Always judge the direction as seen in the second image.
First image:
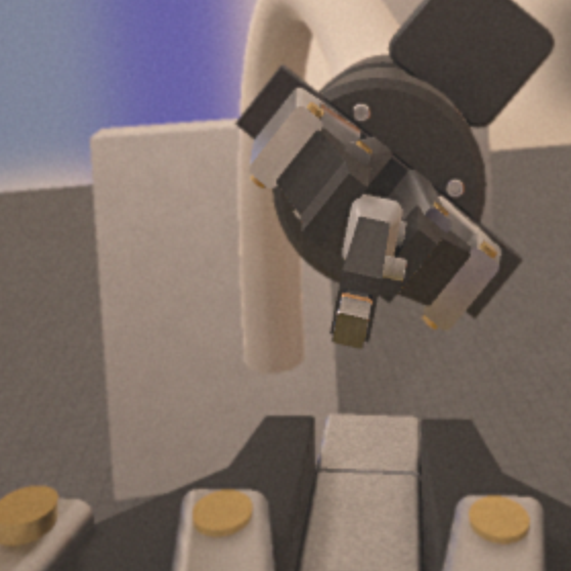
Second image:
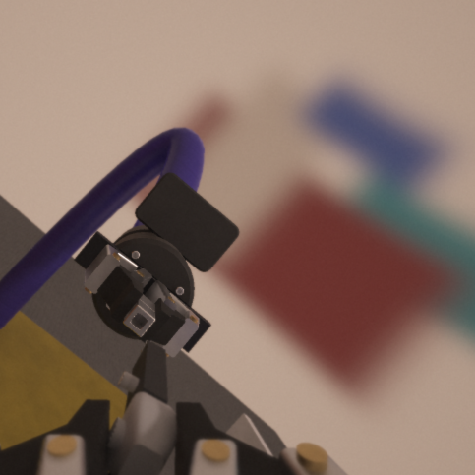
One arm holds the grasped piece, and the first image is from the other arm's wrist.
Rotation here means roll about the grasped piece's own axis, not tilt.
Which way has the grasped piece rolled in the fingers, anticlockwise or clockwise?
clockwise

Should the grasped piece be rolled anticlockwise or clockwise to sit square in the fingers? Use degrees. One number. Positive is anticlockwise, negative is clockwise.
27.3
